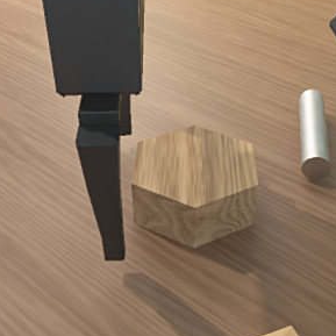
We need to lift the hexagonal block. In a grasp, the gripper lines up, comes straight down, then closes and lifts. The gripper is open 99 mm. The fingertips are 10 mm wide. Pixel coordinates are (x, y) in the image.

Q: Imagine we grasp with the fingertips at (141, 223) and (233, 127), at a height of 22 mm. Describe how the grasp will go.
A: It's held firmly, and lifts cleanly.
